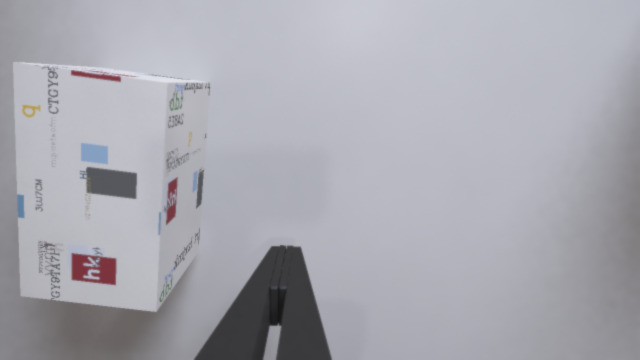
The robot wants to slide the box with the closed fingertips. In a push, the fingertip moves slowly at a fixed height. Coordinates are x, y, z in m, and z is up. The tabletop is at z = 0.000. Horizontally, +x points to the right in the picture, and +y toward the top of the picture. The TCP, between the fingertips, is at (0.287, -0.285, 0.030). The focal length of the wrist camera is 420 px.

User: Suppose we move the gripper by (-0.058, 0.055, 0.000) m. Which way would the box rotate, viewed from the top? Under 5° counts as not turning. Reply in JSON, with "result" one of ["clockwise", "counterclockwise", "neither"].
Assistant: {"result": "counterclockwise"}

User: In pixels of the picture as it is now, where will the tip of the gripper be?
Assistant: (106, 104)

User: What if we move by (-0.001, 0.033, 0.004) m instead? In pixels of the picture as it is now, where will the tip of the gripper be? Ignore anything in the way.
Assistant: (279, 173)
